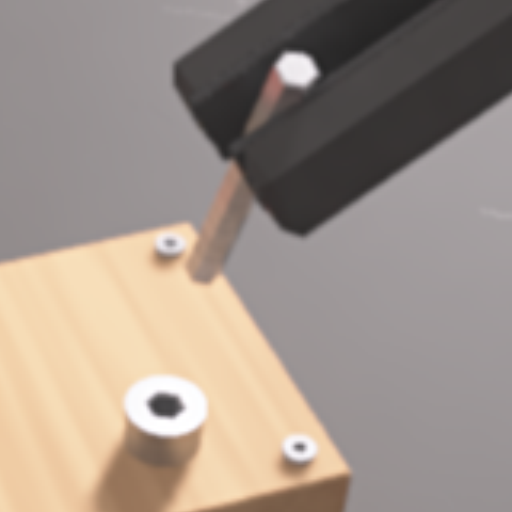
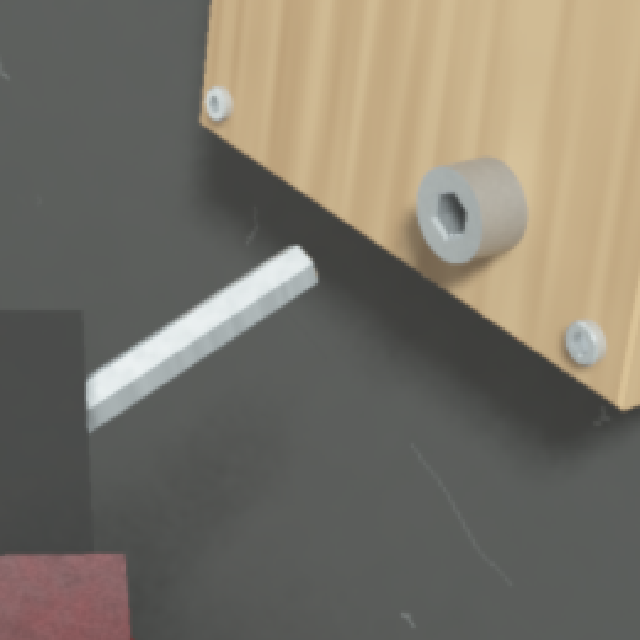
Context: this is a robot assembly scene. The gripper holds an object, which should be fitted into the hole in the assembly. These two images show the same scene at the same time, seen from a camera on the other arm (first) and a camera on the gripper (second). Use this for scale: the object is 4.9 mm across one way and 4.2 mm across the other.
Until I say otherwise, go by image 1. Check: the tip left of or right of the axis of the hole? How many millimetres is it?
2.8 mm right
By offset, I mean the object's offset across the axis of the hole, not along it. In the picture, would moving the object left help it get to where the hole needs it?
Yes
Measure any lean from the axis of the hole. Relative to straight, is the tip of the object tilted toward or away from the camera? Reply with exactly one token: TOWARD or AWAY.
AWAY
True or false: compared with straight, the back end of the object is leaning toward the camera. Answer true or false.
true
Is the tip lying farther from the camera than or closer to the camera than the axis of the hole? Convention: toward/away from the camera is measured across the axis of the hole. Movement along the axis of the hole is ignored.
farther
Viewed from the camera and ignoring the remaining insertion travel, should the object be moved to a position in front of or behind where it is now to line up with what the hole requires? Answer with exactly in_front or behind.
in_front
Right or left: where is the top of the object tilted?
right
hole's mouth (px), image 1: (165, 405)
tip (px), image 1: (201, 271)
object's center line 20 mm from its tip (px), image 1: (240, 189)
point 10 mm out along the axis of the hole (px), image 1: (171, 352)
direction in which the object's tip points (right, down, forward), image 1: [-0.10, 0.45, 0.88]
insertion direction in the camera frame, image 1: [0.01, 0.72, 0.69]
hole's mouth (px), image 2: (448, 215)
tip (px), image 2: (304, 263)
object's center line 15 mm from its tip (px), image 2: (186, 340)
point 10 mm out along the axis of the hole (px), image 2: (379, 232)
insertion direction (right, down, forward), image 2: [0.82, -0.09, 0.56]
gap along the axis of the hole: 22.8 mm
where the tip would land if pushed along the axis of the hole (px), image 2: (471, 221)
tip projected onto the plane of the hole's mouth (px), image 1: (187, 395)
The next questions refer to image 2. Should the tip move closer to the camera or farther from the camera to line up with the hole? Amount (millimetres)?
3.4 mm farther
